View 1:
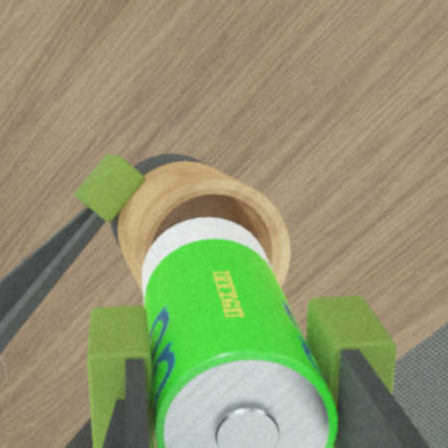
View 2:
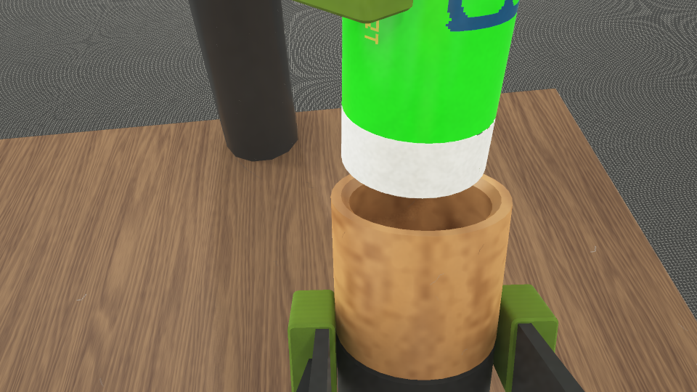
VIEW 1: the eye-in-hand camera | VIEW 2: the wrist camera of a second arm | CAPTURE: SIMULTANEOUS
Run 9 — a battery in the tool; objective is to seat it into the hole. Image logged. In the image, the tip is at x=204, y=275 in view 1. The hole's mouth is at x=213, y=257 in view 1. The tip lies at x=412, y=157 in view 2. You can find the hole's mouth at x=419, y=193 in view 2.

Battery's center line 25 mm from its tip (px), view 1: x=221, y=338
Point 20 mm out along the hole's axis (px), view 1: x=239, y=283
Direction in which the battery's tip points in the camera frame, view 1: [0.01, -0.33, 0.94]
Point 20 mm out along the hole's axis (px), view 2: x=423, y=92
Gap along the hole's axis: 9.0 mm
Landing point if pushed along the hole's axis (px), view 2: x=411, y=202
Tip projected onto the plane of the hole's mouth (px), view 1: x=195, y=263
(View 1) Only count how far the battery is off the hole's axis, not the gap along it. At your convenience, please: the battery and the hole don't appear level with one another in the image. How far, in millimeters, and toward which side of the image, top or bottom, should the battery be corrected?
Toward the top, 1.4 mm
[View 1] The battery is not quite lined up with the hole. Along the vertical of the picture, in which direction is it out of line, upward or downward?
Downward
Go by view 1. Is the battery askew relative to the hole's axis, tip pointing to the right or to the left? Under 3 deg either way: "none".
Right
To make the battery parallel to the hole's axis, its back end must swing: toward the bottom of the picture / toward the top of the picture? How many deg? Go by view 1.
Up, 10 deg
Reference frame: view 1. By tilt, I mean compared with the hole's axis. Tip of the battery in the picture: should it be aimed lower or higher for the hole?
lower
